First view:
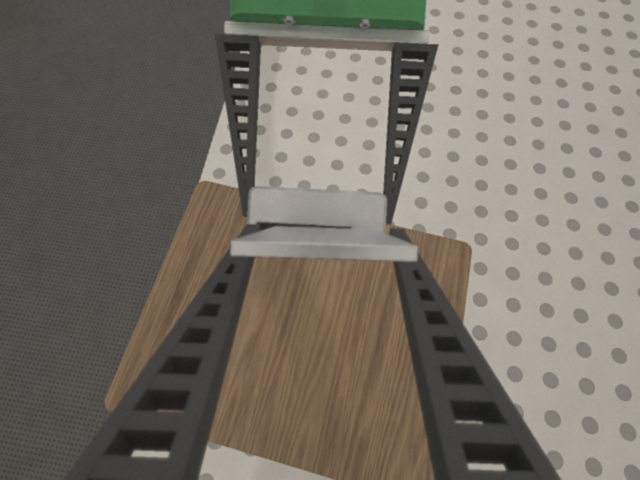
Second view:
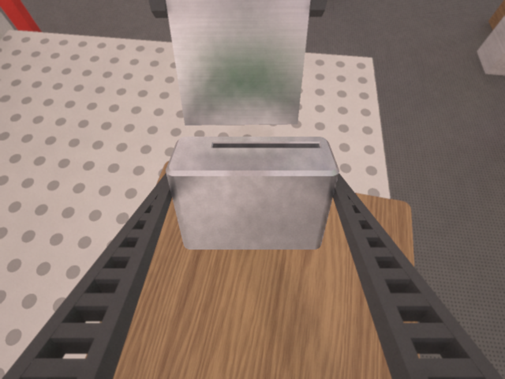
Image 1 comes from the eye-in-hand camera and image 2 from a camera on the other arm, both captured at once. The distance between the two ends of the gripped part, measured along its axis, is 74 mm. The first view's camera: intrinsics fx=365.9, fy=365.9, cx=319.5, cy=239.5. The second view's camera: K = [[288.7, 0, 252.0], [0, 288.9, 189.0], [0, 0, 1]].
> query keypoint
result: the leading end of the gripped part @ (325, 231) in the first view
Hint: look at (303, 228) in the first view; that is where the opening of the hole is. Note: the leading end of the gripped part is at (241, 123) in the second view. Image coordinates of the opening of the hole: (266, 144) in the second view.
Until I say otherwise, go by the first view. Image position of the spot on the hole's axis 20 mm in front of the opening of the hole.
(300, 228)
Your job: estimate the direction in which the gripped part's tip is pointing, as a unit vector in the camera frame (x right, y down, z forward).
[0.02, -0.08, 1.00]
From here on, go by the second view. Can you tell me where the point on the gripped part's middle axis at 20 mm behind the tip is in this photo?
(240, 68)
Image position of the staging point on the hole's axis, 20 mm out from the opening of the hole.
(268, 96)
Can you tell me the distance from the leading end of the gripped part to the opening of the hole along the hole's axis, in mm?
9
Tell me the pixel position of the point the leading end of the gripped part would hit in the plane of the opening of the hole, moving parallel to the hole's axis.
(242, 143)
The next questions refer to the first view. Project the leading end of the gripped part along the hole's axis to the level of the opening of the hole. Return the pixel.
(325, 231)
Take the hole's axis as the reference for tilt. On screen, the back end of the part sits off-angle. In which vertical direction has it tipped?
Down
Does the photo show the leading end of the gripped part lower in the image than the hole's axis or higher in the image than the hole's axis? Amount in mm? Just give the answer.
1 mm lower
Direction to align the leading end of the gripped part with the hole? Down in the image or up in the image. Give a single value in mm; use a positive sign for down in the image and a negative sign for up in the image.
-1
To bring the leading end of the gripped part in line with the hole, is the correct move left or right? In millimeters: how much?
10 mm left
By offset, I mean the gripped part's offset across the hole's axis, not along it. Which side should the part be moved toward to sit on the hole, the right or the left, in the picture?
left
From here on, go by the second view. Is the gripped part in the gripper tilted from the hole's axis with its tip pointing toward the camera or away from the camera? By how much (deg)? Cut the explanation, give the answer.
4 degrees toward
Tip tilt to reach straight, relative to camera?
4° away from the camera.
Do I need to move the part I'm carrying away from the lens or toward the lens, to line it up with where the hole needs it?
I need to move it toward the lens.
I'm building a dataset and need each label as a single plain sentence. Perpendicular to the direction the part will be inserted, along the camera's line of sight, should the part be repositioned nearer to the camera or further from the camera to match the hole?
It should be repositioned nearer to the camera.
